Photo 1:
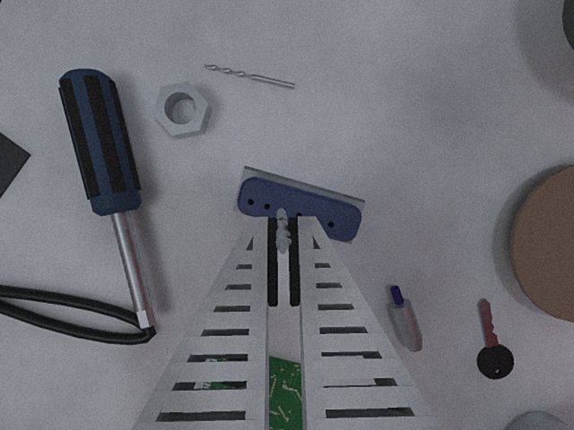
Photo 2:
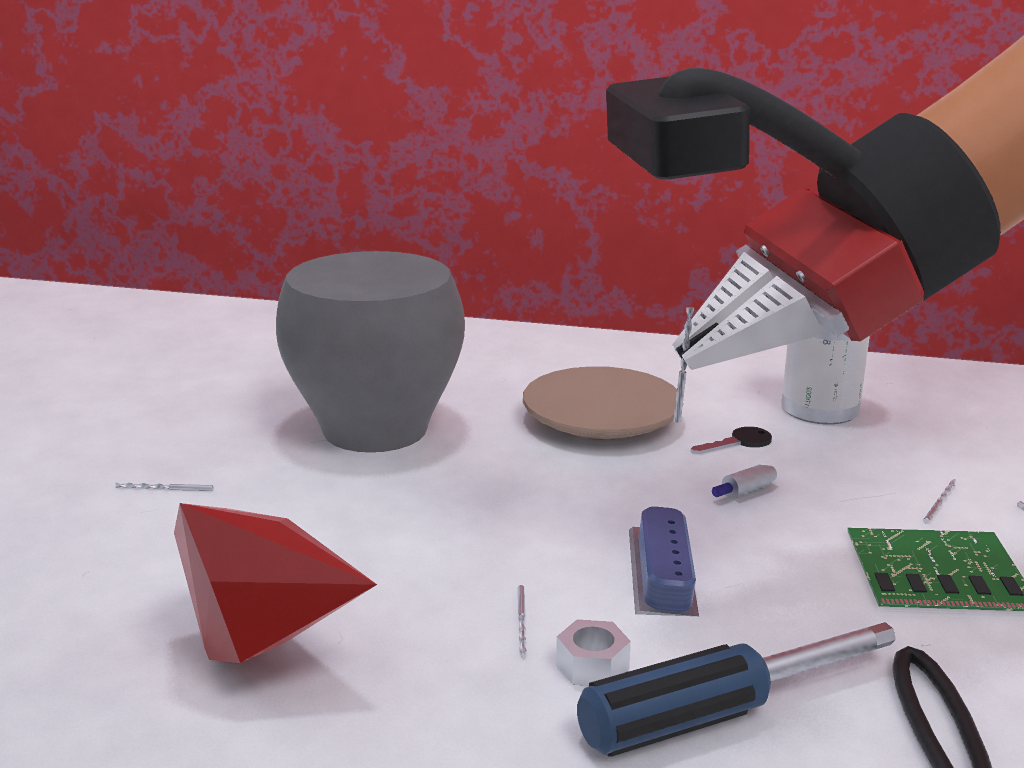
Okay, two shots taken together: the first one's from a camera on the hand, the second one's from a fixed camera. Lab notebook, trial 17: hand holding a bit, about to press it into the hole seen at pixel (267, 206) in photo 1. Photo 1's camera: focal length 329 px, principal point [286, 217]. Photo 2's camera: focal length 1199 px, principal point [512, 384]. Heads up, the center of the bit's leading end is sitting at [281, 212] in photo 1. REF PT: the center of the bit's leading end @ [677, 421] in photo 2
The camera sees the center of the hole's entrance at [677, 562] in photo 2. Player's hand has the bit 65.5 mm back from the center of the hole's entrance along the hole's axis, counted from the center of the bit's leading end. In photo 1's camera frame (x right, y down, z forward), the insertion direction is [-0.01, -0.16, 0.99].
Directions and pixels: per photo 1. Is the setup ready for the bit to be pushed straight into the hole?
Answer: No. Shift the bit 7.9 mm left and 6.3 mm down in the image. Then push it straight in.
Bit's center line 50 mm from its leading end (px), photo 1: [284, 244]
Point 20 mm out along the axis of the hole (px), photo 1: [265, 211]
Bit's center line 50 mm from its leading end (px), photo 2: [690, 310]
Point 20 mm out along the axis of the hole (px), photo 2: [683, 523]
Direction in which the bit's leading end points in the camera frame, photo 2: [-0.05, 0.92, 0.39]
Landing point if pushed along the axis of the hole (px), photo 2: [657, 554]
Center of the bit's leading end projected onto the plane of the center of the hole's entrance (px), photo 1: [281, 195]
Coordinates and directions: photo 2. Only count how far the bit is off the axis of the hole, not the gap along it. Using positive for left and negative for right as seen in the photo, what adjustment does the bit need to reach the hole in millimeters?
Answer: -8.9 mm
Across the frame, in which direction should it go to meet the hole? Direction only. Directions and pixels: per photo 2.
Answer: right
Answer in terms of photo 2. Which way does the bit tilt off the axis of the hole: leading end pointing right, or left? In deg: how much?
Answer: Right, 1°
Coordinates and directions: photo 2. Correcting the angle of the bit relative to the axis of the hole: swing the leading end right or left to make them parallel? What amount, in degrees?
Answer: Left, 1°
